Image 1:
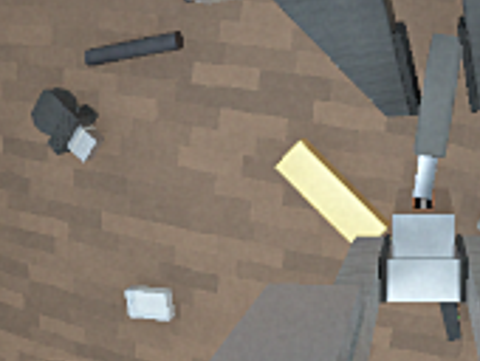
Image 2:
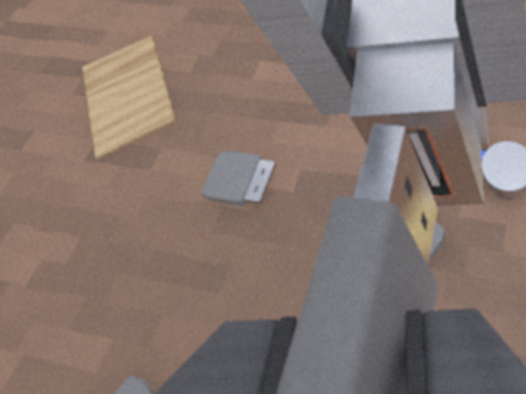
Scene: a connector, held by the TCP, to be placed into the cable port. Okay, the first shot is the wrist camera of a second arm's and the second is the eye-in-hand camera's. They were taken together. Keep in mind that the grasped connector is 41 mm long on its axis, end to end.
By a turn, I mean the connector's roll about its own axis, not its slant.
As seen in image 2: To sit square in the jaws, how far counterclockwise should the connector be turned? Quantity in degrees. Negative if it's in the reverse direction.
-11

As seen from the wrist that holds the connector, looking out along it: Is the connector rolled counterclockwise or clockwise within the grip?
Counterclockwise

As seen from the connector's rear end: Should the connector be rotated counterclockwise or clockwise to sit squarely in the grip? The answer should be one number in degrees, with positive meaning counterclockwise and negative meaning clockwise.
-11

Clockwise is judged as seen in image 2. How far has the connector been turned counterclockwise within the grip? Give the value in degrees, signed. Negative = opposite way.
11

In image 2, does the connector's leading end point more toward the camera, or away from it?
Away
